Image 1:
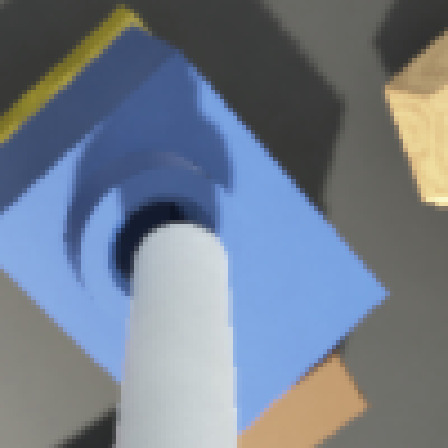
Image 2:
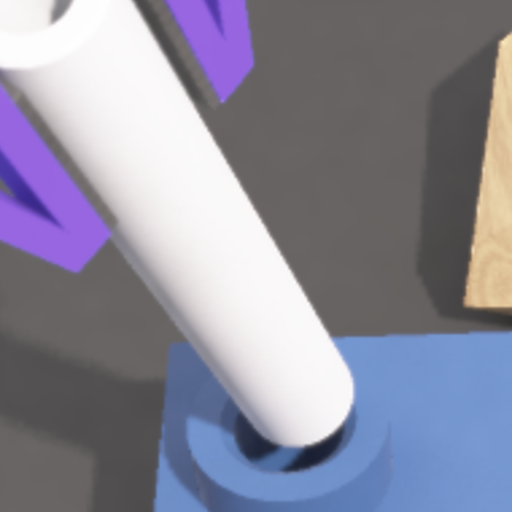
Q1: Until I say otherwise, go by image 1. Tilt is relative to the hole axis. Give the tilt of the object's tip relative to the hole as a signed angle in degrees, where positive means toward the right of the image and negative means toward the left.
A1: +18°
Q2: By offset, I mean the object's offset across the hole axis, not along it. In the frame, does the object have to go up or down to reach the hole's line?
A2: It has to go up in the frame.
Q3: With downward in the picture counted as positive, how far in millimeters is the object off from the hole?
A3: +1.3 mm
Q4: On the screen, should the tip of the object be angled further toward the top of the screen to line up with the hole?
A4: No
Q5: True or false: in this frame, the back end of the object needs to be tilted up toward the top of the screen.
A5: True
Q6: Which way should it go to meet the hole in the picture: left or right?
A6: Left
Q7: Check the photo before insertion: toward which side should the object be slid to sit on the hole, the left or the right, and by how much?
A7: The left, 1.4 mm
